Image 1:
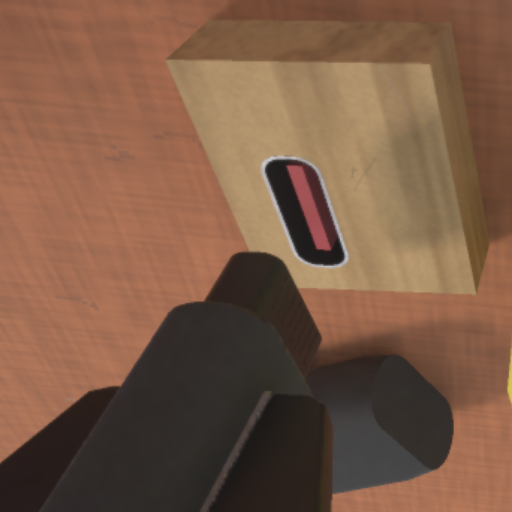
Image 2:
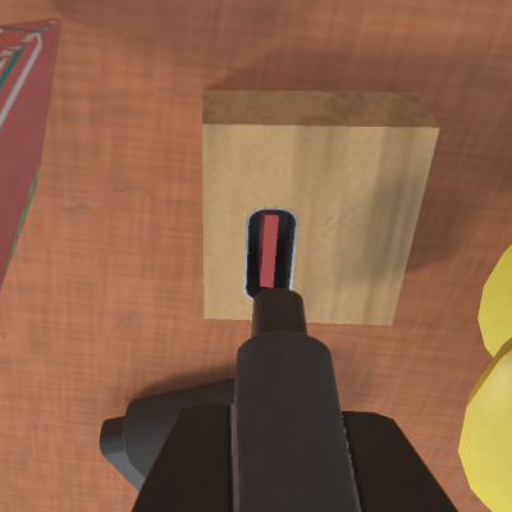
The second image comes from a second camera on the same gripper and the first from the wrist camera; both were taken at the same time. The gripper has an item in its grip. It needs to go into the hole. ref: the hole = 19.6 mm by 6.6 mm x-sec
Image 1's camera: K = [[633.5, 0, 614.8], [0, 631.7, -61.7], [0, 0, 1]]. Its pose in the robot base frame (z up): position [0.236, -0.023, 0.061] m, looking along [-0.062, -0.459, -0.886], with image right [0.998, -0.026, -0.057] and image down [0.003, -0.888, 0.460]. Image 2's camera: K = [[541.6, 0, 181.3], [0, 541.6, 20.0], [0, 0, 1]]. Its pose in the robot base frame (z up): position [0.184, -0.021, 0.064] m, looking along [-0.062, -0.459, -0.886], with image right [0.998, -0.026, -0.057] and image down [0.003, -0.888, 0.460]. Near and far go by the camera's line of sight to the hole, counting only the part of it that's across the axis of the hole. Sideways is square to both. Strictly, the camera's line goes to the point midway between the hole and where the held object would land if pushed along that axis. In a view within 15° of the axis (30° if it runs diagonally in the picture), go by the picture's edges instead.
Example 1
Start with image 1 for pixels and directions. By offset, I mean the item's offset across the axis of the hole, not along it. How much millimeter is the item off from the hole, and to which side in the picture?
2.1 mm to the right
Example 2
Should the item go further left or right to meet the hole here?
left
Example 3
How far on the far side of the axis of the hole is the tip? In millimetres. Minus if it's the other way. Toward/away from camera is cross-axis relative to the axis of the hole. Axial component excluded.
3.2
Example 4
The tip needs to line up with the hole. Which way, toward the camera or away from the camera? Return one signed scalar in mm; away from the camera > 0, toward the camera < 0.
-3.2
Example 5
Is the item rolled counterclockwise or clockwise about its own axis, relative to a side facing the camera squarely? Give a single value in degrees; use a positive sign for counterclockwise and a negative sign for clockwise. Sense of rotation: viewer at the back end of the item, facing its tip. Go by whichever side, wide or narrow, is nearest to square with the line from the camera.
31
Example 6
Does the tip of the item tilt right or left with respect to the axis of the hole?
Left
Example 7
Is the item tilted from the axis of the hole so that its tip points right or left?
Left
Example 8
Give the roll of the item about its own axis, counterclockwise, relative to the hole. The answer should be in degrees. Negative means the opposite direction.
0
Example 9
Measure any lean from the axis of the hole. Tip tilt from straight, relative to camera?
3° toward the camera.
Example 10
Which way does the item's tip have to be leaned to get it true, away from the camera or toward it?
Away
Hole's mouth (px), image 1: (306, 214)
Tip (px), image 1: (279, 300)
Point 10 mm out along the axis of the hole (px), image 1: (263, 289)
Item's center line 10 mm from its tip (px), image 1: (230, 396)
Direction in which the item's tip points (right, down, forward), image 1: [0.06, -0.51, 0.86]
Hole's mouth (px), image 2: (269, 257)
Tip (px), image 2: (274, 330)
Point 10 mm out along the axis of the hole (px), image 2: (276, 321)
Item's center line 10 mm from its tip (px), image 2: (282, 412)
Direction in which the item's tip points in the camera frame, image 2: [0.06, -0.51, 0.86]
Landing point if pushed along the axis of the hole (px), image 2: (269, 274)
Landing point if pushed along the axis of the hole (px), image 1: (314, 235)
